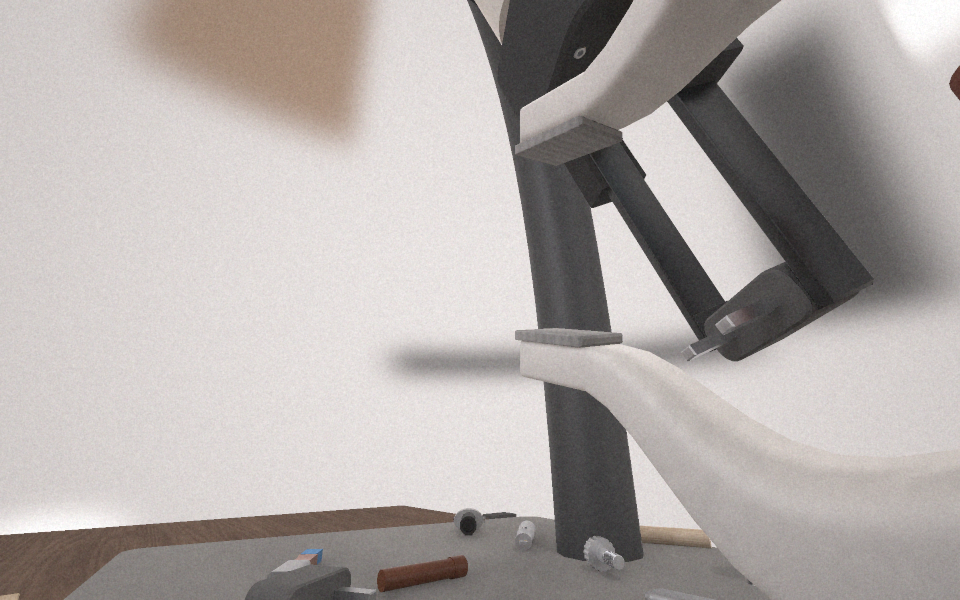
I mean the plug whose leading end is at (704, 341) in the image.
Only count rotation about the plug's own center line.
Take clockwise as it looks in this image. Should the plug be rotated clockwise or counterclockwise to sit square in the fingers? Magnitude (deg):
clockwise, 9°
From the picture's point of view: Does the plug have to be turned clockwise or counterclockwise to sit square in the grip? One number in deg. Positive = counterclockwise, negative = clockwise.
-9
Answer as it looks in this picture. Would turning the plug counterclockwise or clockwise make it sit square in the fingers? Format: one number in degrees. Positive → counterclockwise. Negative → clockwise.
-9
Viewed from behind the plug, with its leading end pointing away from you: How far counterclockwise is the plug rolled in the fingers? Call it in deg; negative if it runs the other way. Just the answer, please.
-9
